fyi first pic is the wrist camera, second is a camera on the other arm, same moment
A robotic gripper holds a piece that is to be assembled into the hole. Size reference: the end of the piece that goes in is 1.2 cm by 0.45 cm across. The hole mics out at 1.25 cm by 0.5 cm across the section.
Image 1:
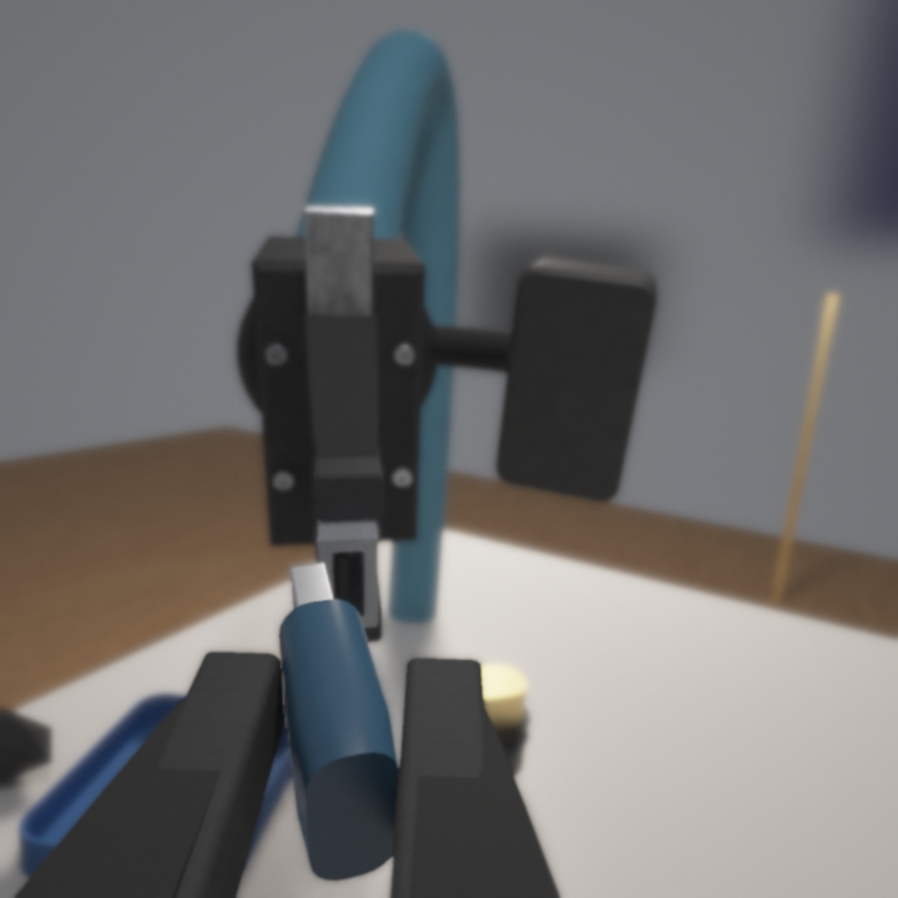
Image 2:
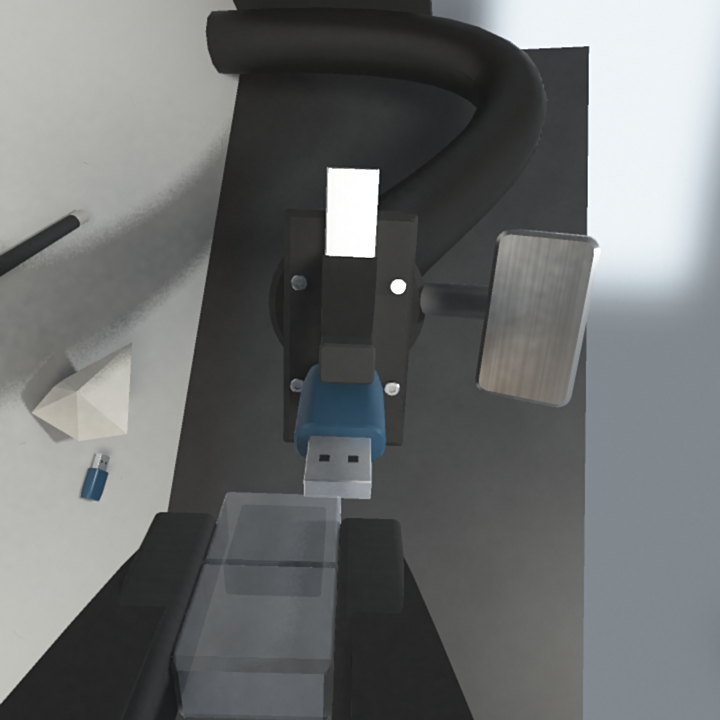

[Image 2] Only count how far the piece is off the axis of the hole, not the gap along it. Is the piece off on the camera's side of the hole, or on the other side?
the other side

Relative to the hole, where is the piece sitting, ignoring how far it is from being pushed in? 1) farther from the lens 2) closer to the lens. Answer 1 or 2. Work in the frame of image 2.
1

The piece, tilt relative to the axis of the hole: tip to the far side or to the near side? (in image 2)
Far side

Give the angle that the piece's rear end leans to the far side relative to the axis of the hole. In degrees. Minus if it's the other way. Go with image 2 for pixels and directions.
-8

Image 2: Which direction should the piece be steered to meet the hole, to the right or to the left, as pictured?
It should be steered to the left.

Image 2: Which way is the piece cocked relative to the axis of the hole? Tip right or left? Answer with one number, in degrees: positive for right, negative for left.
+1

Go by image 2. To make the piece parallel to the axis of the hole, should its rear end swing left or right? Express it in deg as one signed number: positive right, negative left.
+1
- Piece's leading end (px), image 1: [308, 601]
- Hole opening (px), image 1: [348, 585]
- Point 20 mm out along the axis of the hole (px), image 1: [352, 671]
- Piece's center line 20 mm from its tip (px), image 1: [331, 708]
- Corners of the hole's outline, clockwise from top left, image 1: [332, 552], [364, 551], [364, 616], [333, 618]
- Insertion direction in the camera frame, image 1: [-0.16, -0.40, 0.90]
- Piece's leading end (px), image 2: [337, 490]
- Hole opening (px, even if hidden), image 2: [284, 519]
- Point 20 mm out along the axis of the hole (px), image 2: [297, 444]
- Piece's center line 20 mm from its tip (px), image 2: [341, 418]
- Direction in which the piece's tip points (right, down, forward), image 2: [0.00, 0.55, -0.84]
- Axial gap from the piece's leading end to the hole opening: 14 mm
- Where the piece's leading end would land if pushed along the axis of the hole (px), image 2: [334, 549]
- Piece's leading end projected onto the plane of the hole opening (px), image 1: [311, 545]

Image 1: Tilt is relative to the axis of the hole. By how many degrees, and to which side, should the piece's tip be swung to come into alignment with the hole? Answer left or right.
8 degrees, right

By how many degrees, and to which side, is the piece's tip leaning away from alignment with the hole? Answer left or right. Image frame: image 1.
8 degrees, left
